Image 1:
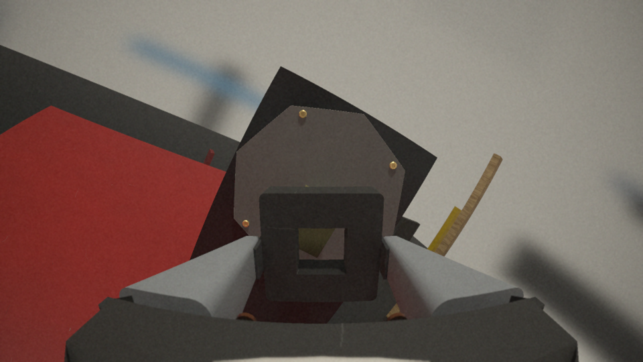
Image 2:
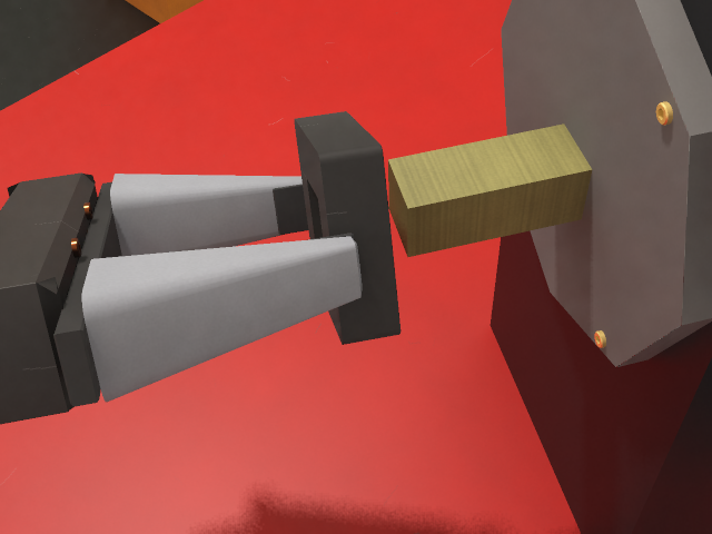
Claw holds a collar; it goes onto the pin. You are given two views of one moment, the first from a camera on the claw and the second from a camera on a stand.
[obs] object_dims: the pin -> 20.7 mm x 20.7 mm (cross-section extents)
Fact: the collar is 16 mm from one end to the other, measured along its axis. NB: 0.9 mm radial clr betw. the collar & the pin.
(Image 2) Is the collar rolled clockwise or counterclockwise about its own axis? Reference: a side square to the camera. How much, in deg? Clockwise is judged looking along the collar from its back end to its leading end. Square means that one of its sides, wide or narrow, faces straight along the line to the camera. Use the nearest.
Clockwise, 18 degrees
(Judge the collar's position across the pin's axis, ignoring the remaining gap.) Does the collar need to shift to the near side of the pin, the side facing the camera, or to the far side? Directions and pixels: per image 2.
far
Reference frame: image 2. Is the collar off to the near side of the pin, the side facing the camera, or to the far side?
near
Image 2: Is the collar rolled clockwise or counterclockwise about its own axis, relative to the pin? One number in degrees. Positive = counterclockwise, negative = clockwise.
+29
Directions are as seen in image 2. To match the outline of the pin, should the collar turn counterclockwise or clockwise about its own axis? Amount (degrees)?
Clockwise, 29 degrees
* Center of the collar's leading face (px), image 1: x=321, y=239
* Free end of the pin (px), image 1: x=309, y=234
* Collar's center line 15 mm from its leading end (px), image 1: x=321, y=251
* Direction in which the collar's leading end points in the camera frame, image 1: [0.00, -0.16, 0.99]
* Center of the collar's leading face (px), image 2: x=372, y=216
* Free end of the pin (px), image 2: x=397, y=208
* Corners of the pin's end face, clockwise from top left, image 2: x=388, y=159, x=407, y=208, x=407, y=257, x=389, y=208
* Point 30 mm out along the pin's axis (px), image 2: x=297, y=229
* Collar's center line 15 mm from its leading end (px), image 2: x=320, y=225
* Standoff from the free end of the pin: 9 mm
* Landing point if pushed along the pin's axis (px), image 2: x=402, y=210
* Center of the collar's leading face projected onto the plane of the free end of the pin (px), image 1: x=321, y=232
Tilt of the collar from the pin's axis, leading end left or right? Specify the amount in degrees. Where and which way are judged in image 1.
Right, 1 degree
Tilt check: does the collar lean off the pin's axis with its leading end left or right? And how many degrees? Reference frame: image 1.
Right, 1 degree
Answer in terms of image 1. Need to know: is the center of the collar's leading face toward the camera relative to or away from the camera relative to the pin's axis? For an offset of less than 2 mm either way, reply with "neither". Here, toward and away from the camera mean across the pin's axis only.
neither
